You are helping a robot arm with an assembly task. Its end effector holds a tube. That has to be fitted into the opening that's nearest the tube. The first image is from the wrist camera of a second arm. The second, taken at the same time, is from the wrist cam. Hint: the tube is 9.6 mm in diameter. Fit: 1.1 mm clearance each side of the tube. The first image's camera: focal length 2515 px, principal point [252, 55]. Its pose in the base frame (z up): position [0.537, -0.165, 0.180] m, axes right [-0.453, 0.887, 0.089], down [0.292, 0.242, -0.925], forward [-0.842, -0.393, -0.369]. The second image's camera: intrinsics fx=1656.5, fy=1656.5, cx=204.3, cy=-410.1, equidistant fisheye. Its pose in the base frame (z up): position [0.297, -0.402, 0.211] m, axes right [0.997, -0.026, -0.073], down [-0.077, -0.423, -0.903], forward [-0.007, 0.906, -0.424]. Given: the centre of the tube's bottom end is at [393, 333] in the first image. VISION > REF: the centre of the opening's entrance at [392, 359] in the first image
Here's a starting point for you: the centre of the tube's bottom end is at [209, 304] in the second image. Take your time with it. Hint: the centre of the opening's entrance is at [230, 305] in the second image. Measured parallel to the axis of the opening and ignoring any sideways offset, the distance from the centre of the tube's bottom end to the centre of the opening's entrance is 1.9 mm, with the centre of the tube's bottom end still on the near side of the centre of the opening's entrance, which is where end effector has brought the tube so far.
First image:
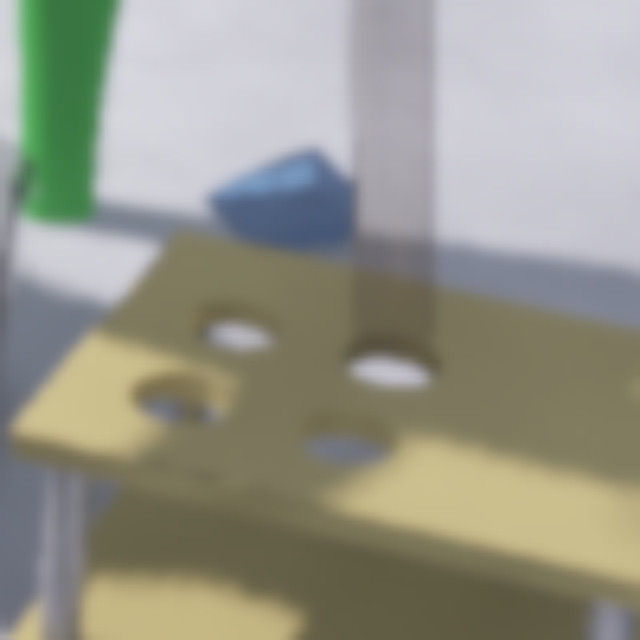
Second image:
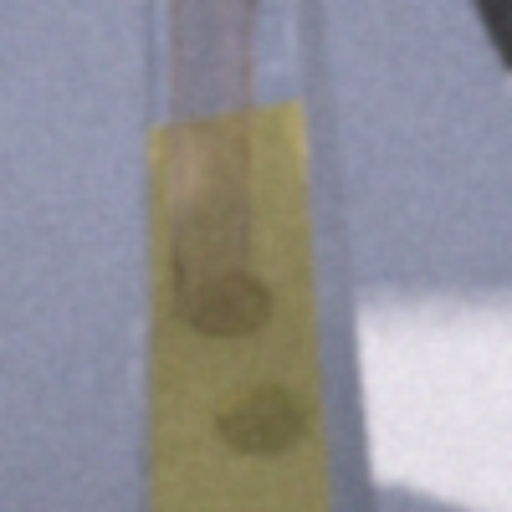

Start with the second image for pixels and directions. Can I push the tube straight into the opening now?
No. Tilt the tube's top 4° left and 5° away from the camera, pivoting on its leading end. Move the tube 0.0027 m right and 0.0011 m away from the camera. Then slide it straight in.
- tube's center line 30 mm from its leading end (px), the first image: [392, 101]
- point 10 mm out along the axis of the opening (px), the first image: [401, 283]
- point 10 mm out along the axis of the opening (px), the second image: [225, 256]
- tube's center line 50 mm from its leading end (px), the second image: [212, 43]
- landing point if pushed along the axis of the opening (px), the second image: [210, 313]
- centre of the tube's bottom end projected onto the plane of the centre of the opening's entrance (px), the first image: [391, 347]
